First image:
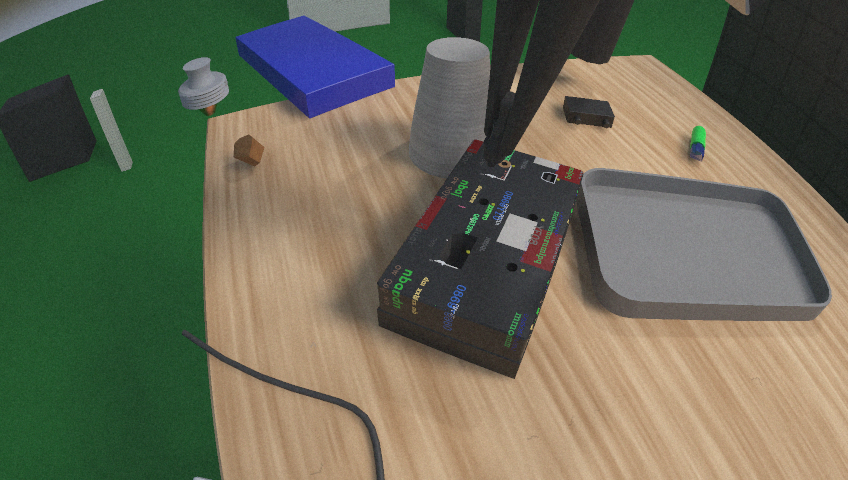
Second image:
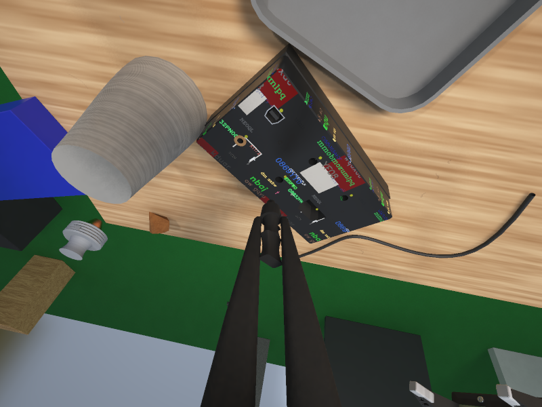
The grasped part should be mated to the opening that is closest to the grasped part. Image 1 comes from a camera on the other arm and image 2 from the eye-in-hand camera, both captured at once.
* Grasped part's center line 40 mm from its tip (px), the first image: [508, 105]
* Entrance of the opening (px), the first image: [483, 201]

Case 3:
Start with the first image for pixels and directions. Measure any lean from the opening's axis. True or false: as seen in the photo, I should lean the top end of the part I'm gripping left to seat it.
True
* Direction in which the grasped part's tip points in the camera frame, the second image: [0.00, -0.71, 0.71]
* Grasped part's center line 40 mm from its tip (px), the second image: [270, 255]
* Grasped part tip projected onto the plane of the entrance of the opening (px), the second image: [277, 176]
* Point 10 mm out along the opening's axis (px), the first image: [485, 188]
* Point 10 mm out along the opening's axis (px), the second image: [276, 189]
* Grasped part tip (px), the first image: [490, 163]

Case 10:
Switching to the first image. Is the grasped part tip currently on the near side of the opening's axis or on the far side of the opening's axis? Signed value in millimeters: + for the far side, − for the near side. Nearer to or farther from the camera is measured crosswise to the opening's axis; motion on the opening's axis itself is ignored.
3

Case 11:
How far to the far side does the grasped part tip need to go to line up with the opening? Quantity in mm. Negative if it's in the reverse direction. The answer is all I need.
-3
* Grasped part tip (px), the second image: [270, 202]
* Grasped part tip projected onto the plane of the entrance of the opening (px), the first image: [486, 198]

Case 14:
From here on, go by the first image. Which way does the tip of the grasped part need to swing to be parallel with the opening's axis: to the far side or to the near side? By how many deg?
Near side, 7.0 deg

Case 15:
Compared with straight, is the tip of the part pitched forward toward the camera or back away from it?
The tip is pitched back away from the camera.
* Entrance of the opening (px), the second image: [279, 179]

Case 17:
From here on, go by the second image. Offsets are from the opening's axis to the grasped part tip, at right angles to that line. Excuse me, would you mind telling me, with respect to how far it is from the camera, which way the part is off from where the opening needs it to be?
Too near the camera

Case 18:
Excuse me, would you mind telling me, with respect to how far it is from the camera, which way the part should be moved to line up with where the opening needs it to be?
Farther from the camera

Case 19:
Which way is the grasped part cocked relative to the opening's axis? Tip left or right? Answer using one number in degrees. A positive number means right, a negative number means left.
-9.5

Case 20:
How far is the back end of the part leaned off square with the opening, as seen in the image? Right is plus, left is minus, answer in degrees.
9.5°
